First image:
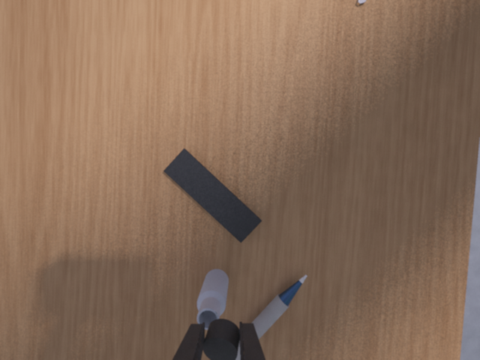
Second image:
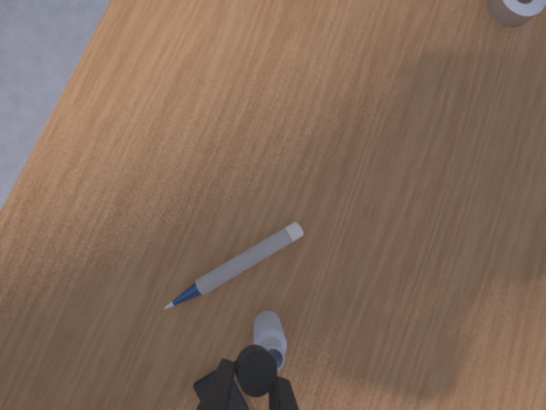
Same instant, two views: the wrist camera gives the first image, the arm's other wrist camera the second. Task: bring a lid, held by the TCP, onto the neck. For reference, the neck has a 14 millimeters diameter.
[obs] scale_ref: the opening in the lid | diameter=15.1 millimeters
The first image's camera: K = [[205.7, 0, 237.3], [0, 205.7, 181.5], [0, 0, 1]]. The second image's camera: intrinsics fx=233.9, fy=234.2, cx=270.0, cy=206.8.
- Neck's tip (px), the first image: (207, 319)
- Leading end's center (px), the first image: (224, 330)
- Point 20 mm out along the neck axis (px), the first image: (201, 345)
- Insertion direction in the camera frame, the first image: [0.02, -0.03, 1.00]
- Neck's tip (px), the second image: (272, 359)
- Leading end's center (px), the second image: (253, 365)
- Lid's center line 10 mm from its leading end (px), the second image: (257, 372)
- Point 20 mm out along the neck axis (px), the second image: (276, 383)
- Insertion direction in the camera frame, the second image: [-0.08, 0.09, 0.99]
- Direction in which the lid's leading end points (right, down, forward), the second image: [-0.29, 0.28, 0.92]
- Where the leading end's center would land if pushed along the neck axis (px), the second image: (253, 354)
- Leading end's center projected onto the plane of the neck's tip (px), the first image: (225, 318)
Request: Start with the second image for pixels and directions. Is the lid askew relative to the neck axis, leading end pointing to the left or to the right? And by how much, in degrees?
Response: Left, 13°
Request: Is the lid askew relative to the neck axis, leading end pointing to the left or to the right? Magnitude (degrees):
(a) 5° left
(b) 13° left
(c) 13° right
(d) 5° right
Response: b
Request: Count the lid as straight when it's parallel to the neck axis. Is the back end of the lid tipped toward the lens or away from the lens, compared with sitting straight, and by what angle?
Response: Toward the lens, 10°
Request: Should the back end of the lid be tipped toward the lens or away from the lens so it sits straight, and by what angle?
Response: Away from the lens, 10°
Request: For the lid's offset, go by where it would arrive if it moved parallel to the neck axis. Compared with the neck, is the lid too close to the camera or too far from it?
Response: Too close
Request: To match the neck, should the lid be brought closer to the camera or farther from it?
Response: Farther
